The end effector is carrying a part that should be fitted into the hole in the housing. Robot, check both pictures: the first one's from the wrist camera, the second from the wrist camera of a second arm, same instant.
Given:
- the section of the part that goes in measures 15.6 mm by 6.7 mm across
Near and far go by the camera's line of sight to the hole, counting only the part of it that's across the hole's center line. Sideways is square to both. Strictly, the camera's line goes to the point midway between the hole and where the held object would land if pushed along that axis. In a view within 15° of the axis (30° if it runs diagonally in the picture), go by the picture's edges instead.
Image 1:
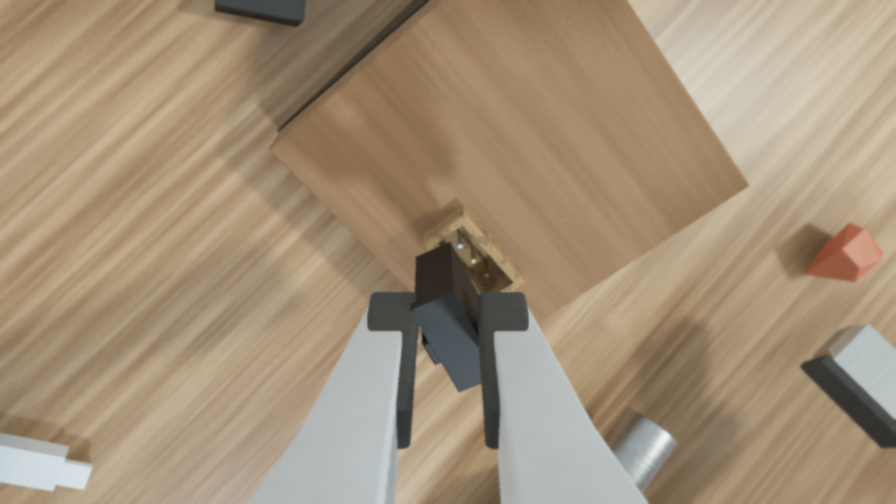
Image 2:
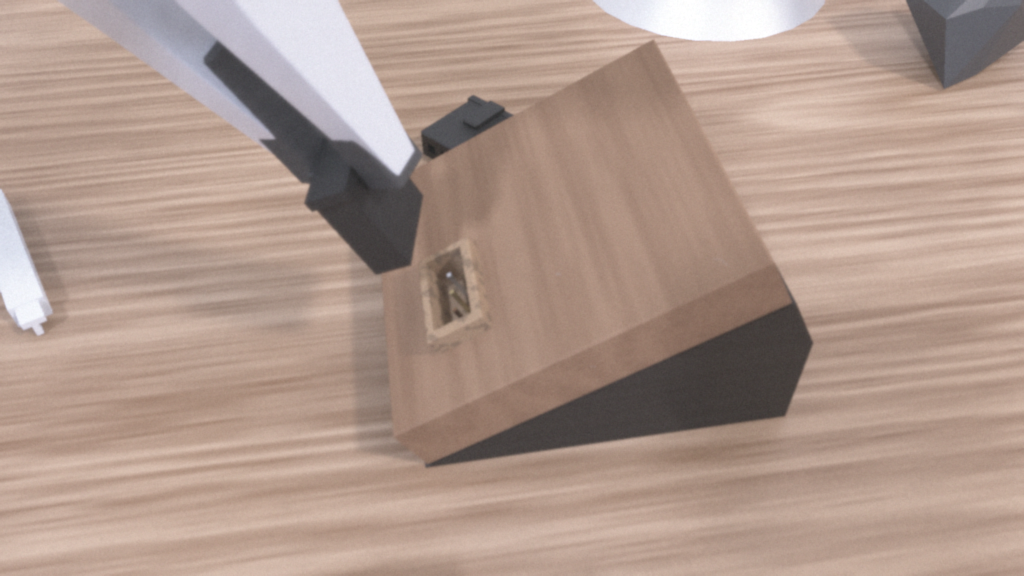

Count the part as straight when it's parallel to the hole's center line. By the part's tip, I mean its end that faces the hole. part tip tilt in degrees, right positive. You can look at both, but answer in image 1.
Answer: -2

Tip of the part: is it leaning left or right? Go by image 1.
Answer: Left.

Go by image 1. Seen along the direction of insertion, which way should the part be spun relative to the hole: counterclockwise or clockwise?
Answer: It should be spun counterclockwise.

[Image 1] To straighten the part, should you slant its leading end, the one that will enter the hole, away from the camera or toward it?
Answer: toward

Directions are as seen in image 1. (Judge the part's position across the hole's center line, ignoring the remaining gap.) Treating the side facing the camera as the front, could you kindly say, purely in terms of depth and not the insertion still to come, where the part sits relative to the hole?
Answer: In front of it

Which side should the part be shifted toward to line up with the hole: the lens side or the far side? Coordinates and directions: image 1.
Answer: the far side

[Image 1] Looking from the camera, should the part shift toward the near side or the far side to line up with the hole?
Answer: Far side

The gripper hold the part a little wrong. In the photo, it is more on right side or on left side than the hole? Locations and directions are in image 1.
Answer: Left side

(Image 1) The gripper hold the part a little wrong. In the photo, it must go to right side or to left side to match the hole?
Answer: Right side

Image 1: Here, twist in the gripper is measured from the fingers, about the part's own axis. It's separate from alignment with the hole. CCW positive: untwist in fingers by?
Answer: -25°

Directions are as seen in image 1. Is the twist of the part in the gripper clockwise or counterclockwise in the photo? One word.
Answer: counterclockwise
